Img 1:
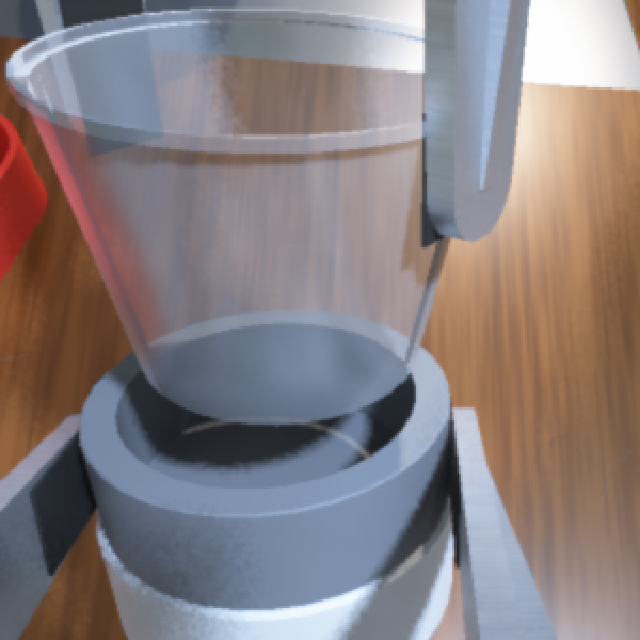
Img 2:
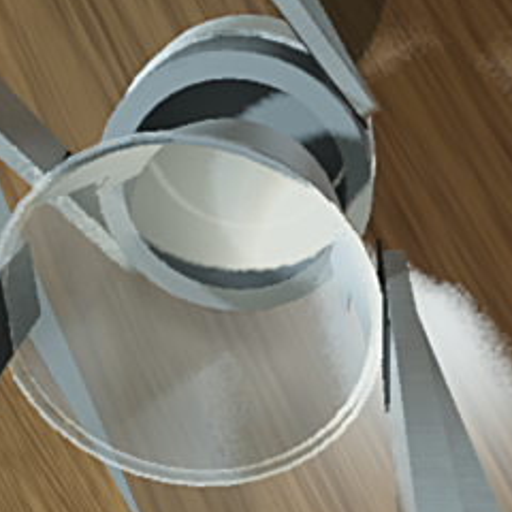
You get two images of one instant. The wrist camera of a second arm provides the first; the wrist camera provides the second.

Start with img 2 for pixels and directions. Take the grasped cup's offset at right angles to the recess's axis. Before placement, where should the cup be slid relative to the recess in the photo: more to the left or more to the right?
It should be slid more to the left.

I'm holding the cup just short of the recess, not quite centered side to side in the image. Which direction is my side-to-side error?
Rightward.

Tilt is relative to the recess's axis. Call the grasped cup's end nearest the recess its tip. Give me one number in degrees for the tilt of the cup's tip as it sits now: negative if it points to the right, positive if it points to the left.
-3°

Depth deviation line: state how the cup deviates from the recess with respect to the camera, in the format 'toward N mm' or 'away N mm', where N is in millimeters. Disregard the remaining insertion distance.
away 5.1 mm

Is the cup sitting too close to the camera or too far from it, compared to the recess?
Too far

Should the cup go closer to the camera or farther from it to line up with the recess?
Closer
